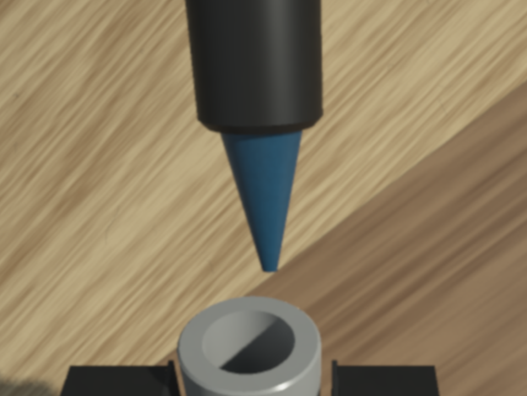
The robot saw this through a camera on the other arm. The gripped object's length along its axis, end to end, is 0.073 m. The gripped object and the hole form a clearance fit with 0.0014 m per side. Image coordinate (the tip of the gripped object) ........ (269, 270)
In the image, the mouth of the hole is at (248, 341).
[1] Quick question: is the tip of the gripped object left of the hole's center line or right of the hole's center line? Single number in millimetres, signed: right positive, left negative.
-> 3.5
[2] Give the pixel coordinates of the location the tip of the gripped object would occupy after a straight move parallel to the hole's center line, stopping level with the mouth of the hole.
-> (273, 330)
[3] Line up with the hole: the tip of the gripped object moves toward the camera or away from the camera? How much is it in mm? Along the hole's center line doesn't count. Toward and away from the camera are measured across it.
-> Toward, 1.9 mm
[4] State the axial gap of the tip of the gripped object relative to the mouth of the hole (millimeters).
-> 10.1 mm
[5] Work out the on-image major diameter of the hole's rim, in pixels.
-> 93 px
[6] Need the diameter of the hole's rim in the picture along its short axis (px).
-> 64 px
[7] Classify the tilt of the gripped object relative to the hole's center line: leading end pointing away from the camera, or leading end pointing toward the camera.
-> Toward
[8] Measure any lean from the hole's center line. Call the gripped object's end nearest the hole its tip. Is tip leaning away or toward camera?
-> toward
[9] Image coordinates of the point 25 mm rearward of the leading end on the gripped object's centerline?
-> (256, 44)
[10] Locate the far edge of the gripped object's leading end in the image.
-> (269, 267)
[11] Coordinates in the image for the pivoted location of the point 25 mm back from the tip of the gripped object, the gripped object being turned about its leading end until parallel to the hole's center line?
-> (256, 63)
